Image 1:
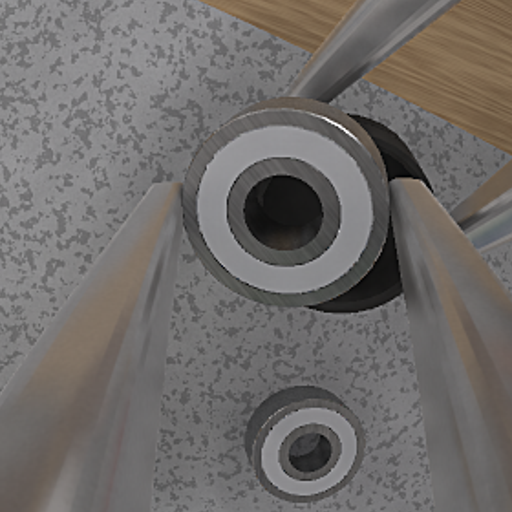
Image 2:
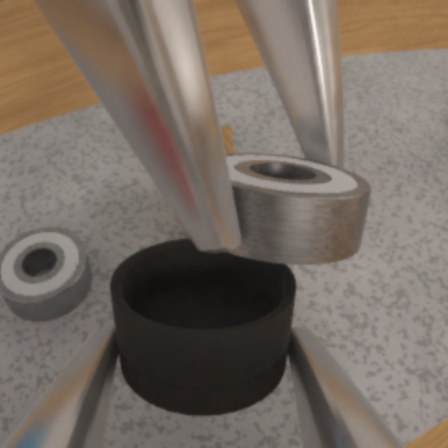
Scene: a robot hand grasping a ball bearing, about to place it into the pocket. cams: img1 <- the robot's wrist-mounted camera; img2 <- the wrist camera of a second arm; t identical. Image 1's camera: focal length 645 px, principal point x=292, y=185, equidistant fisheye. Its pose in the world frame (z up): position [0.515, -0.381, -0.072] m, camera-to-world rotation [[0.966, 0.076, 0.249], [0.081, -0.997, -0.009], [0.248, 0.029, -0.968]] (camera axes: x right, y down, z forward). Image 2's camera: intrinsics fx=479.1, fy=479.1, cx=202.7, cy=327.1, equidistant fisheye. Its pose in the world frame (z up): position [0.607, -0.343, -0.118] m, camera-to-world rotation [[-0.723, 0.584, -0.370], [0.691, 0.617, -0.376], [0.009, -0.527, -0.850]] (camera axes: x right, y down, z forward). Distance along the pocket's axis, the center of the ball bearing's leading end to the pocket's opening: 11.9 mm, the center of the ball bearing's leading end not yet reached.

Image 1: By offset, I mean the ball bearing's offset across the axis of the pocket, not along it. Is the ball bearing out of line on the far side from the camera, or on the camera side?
On the camera side, 12 mm.
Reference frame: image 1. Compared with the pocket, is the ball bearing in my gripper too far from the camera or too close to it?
It's too close to the camera.
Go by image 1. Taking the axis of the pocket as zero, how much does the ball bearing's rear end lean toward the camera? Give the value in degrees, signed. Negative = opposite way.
0
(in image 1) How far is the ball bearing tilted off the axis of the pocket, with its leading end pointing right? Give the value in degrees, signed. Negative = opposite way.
5
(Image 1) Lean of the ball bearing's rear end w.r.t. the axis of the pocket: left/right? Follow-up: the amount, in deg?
5° left
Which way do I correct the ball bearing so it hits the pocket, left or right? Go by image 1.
right
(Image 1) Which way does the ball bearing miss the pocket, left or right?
left
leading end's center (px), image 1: x=292, y=191
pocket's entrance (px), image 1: x=343, y=227
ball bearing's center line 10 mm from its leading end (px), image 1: x=285, y=208
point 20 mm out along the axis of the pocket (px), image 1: x=347, y=264
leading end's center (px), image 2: x=276, y=228
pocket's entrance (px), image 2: x=203, y=277
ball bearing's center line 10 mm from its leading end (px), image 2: x=281, y=184
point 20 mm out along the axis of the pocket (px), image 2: x=203, y=193
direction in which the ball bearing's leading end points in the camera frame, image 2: [-0.05, 0.85, 0.53]
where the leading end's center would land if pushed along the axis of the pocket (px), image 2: x=272, y=276
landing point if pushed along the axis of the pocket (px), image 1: x=294, y=175
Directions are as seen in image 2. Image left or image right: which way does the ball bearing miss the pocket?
Image right
